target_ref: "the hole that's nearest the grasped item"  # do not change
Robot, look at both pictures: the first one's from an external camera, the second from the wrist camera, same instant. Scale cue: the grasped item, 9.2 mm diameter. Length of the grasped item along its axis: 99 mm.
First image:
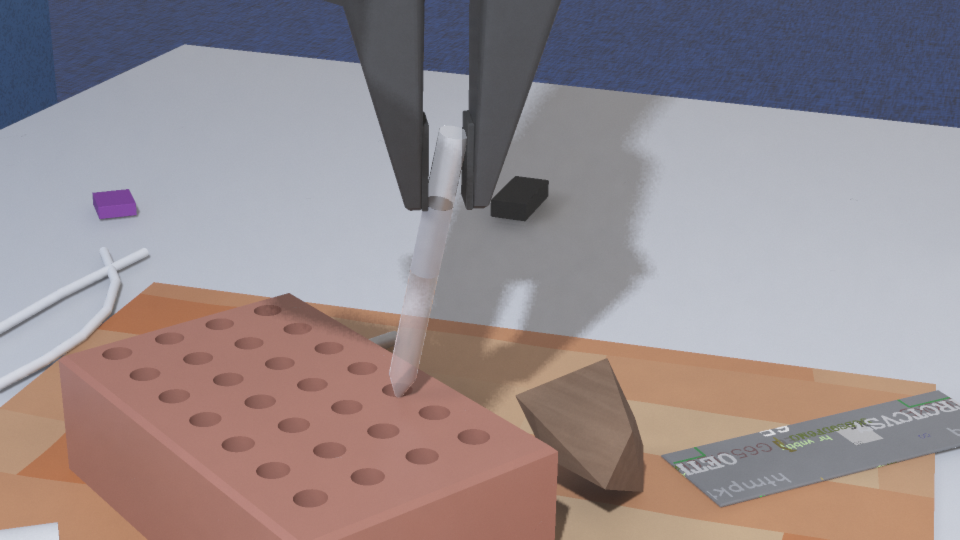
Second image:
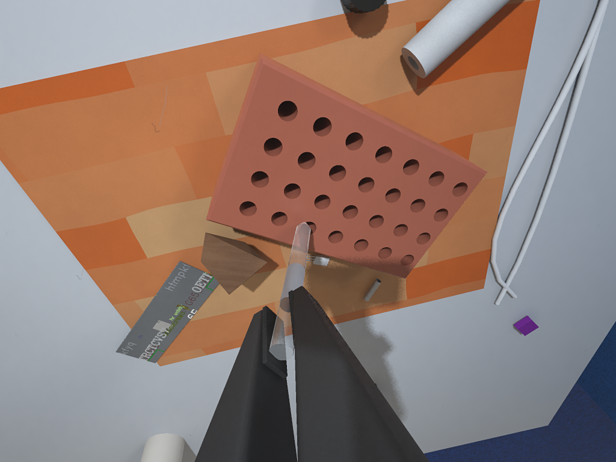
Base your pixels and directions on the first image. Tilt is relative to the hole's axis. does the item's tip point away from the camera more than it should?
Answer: yes
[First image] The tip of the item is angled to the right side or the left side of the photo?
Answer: It is angled to the left side.
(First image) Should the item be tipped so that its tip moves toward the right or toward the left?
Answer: Its tip should move toward the right.
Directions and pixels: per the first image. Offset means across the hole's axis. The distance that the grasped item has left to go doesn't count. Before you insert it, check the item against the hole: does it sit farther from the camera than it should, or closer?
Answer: Closer
